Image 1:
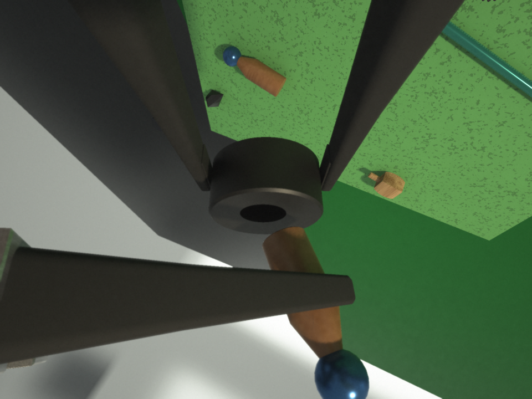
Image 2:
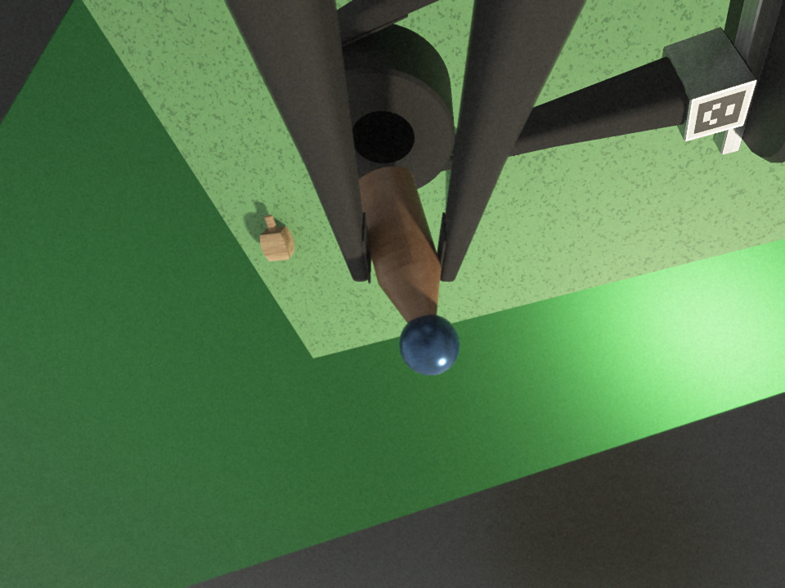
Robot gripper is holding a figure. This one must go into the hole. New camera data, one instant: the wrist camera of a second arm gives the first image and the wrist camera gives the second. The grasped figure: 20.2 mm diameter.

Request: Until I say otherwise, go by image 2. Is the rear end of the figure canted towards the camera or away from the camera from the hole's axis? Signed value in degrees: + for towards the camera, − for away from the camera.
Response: -13

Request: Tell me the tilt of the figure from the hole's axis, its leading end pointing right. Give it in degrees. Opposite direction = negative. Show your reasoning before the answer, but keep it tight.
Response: Leading end at (383, 183)
50 mm back along its center line: (424, 326)
If it were straight, that would be at (378, 317)
The difference has a component of 48.2 px right
At about 3.49 px/mm, that's 48.2 / 3.49 = 13.8 mm
Its rear end leans asin(13.8 / 50) = 16° that way, so its leading end points left
Answer: -16

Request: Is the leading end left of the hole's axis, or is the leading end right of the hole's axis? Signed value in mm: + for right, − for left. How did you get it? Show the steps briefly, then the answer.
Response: Leading end at (383, 183), hole at (382, 138)
Gap along the axis ≈ 10.3 mm
Pushed straight in, it lands at (384, 161)
Its miss has a component of 2.3 px right
Scale that way ≈ 2.99 px/mm
Offset = 2.3 / 2.99 = 0.8 mm
Answer: 0.8

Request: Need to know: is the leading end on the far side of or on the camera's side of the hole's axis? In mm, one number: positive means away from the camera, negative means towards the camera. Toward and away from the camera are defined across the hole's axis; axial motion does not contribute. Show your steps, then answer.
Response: Image 2: leading end at (383, 183), hole at (382, 138)
Image 1: leading end at (283, 238), hole at (263, 213)
Let g be the gap along the axis, d the offset away from image 2's camera, and s the offset to the right in image 2
s ≈ 0.8 mm
In image 2 it looks 14.0 mm out along the axis: 0.64 g + 0.77 d = 14.0
In image 1 it looks 10.9 mm out along the axis: 0.92 g + 0.17 d - 0.35 s = 10.9
Solving: g = 10.4 mm, d = 9.5 mm
Answer: 9.5
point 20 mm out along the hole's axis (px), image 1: (262, 258)
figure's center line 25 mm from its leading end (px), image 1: (305, 292)
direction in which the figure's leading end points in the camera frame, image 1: [-0.32, -0.78, 0.54]
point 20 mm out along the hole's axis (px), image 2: (381, 183)
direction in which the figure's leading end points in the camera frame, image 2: [-0.25, -0.93, 0.28]
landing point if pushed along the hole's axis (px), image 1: (282, 217)

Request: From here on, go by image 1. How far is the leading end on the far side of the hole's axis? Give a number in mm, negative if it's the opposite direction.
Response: 3.9

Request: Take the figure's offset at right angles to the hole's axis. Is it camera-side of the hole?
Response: No.
